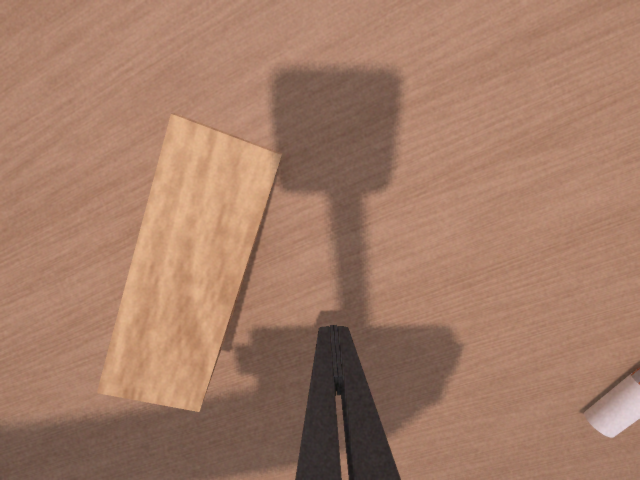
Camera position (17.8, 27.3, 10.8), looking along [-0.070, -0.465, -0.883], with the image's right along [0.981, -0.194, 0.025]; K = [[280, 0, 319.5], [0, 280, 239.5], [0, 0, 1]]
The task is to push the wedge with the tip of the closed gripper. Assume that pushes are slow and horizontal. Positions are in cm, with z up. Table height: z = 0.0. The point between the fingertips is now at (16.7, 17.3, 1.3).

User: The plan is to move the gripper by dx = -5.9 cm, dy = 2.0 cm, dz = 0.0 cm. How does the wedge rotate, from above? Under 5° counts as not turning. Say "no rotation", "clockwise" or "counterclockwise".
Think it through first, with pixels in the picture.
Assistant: The push goes from (332, 333) to (196, 322).
In the picture, it goes mostly left.
The center of mass is at (188, 294).
The push's line passes below the center of mass.
Pushing left, below the center of mass, turns it clockwise.
Answer: clockwise

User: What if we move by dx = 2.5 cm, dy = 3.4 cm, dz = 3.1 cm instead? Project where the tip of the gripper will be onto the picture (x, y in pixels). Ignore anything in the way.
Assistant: (401, 319)
